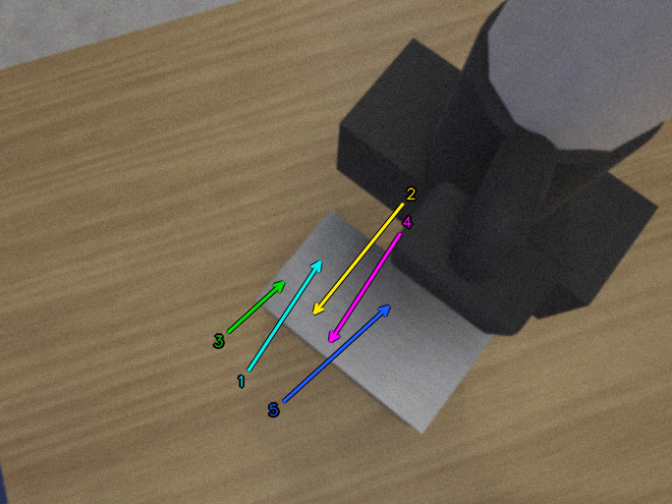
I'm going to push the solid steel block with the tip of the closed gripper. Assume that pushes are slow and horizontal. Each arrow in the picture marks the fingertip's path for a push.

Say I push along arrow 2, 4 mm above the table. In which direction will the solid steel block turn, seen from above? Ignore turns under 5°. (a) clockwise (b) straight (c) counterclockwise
c
